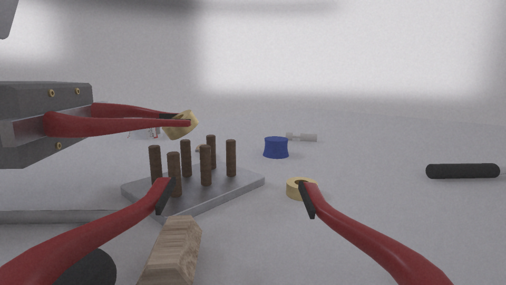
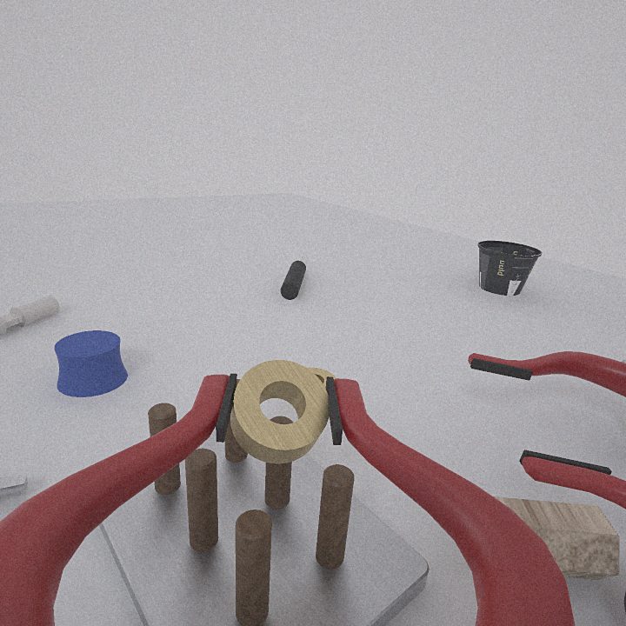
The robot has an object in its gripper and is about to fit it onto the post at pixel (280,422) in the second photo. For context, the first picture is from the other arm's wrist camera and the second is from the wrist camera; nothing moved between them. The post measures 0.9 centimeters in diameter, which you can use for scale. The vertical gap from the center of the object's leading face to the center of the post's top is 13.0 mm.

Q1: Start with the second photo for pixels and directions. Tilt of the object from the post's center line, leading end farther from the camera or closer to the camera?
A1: farther

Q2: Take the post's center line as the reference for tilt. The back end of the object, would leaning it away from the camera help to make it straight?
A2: Yes

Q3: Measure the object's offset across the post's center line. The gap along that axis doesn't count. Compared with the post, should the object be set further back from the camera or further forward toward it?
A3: Further back

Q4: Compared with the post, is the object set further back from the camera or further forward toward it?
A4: Further forward

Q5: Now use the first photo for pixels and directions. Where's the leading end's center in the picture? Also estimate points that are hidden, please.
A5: [184, 130]

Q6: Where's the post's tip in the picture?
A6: [204, 145]

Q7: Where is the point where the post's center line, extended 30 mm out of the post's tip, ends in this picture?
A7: [203, 108]

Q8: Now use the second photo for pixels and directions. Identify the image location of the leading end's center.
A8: [276, 418]

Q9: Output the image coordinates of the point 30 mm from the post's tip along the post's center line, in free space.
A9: [284, 341]

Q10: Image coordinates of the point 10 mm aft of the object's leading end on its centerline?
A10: [282, 403]

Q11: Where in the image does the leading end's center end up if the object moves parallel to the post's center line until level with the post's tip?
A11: [275, 454]

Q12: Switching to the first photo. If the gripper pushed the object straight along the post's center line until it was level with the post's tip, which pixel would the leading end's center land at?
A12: [185, 146]
